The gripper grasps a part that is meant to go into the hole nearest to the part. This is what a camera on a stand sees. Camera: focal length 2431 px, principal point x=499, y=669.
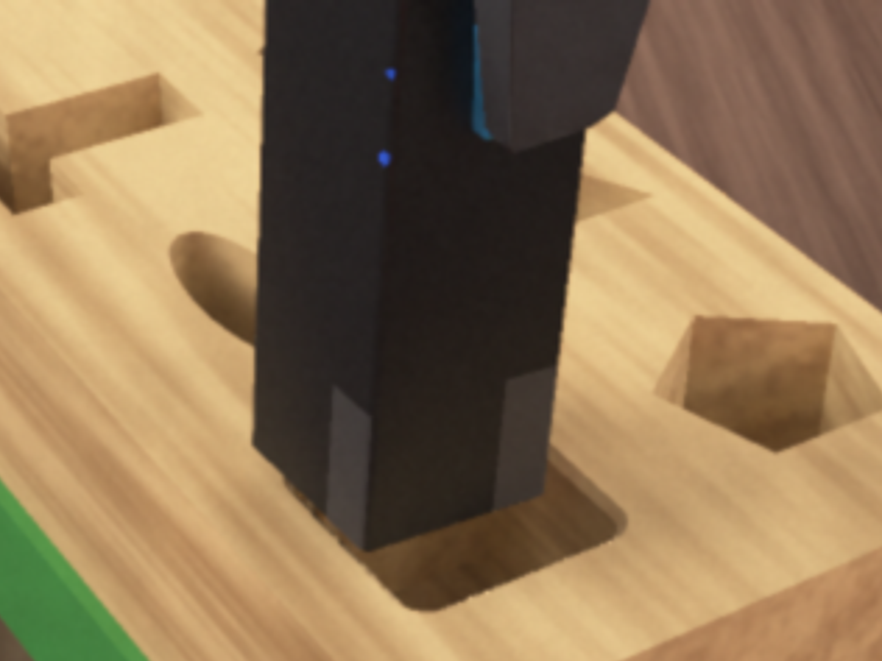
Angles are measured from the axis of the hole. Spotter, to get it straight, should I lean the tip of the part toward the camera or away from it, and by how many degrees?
Away from the camera, 4°

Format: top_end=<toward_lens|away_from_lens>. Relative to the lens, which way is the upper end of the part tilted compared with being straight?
top_end=away_from_lens

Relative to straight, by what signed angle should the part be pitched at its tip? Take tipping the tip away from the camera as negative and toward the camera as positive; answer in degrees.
-4°

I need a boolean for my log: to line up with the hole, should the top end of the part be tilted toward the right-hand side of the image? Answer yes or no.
no

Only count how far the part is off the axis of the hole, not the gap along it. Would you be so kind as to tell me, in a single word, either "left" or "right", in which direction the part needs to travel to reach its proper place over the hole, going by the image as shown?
right

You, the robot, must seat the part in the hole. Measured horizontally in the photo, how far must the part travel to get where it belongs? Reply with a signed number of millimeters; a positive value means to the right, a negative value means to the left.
+6.0 mm

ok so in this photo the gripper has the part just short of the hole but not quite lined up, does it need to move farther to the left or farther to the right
farther to the right

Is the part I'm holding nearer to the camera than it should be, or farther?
It's farther than it should be.

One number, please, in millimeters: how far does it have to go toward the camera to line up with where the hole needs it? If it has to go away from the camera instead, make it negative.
+1.0 mm
